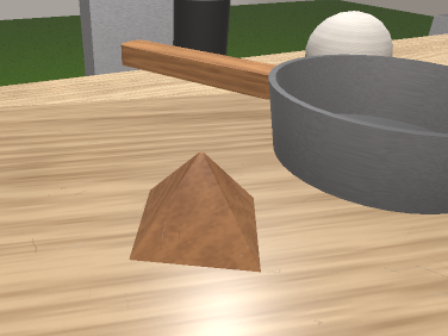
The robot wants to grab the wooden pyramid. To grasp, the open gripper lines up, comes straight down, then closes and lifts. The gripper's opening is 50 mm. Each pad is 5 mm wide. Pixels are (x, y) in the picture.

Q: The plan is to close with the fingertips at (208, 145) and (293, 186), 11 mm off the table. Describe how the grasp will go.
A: The fingers miss it, and close on air.
